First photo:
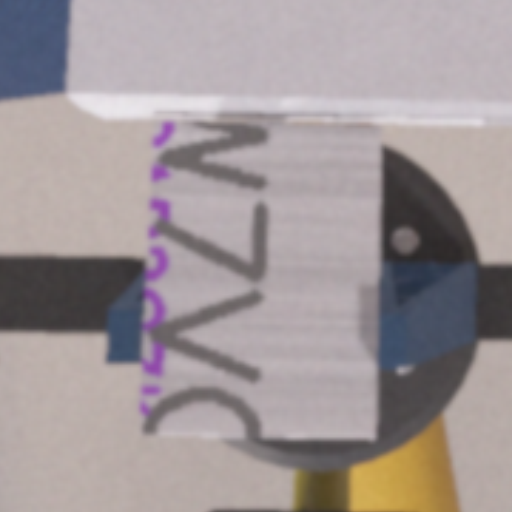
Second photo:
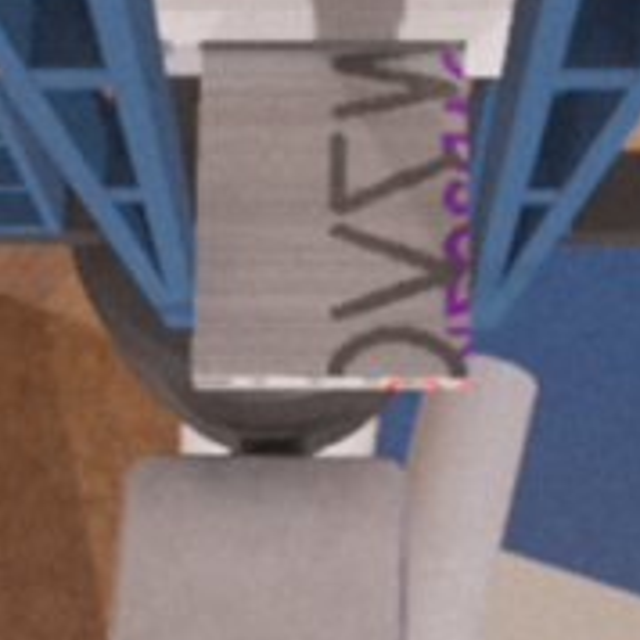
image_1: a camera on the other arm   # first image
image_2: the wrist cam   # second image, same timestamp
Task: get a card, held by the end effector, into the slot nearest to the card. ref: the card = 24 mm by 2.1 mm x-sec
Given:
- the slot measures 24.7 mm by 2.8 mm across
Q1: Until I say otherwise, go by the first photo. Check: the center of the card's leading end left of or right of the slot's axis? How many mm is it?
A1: 0.0 mm

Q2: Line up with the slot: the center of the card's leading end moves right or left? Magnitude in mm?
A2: 0.0 mm

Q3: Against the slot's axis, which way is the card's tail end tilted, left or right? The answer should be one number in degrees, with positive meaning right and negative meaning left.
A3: 0

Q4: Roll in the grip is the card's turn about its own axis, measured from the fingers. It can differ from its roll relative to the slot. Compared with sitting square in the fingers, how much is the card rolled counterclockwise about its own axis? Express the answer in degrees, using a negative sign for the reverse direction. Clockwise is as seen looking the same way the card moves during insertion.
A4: 0
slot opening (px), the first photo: (269, 114)
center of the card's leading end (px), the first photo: (268, 123)
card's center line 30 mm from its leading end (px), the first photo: (259, 415)
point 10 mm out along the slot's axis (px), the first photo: (265, 209)
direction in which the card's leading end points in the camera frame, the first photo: [0.02, -0.99, 0.15]
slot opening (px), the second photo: (333, 47)
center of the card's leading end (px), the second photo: (333, 56)
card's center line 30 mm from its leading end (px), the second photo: (331, 361)
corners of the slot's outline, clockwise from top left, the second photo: (198, 38), (468, 39), (465, 56), (200, 56)
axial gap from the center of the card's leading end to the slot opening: 1.0 mm
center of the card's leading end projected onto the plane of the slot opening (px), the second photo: (333, 47)
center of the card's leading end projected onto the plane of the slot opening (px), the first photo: (269, 114)
